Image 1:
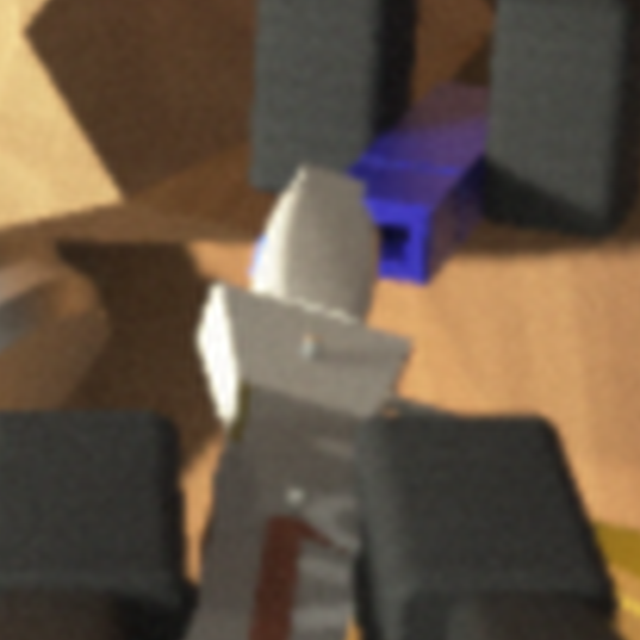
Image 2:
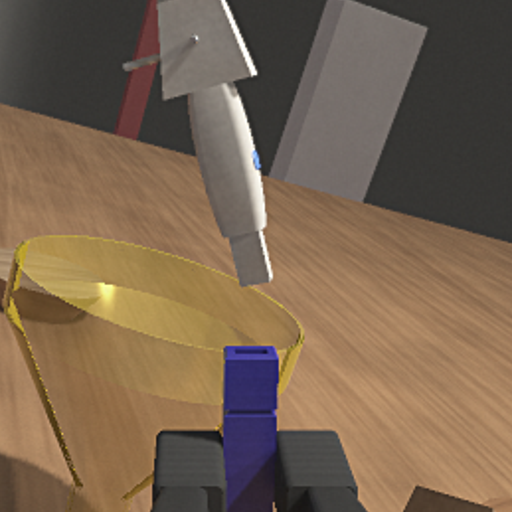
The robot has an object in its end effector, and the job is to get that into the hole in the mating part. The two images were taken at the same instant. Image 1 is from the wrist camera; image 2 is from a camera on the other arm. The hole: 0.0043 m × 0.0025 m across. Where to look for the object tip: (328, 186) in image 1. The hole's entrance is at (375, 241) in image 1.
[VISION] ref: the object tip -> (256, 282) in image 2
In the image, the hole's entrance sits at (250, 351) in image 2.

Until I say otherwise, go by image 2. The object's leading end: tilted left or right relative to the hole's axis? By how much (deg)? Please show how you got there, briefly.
Leading end at (256, 282)
30 mm back along its center line: (196, 28)
If it were straight, that would be at (264, 18)
The difference has a component of 67.9 px left
At about 8.94 px/mm, that's 67.9 / 8.94 = 7.6 mm
Its back end leans asin(7.6 / 30) = 15° that way, so its leading end points right
Answer: 15° right
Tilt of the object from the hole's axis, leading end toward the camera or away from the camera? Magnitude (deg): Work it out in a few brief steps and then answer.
If it were straight, the object would be seen about 77° from end-on
It's seen about 77° from end-on
Its back end leans 77 - 77 = 0°
Answer: 0°
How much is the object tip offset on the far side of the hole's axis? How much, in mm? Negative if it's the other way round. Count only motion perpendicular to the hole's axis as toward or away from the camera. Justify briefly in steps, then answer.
Image 2: leading end at (256, 282), hole at (250, 351)
Image 1: leading end at (328, 186), hole at (375, 241)
Let g be the gap along the axis, d the offset away from image 2's camera, and s the offset to the right in image 2
s ≈ 0.6 mm
In image 2 it looks 8.4 mm out along the axis: 0.95 g + 0.3 d = 8.4
In image 1 it looks -0.6 mm out along the axis: 0.42 g + 0.77 d + 0.48 s = -0.6
Solving: g = 11.1 mm, d = -7.2 mm
Answer: -7.2
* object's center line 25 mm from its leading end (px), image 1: (306, 349)
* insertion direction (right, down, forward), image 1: [0.35, -0.33, 0.88]
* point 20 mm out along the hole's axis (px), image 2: (254, 201)
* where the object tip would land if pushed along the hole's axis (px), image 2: (254, 368)
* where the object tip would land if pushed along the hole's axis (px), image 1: (381, 134)
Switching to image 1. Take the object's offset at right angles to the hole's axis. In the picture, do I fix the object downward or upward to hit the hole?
Fix it downward in the picture.
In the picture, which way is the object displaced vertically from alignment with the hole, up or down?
Up
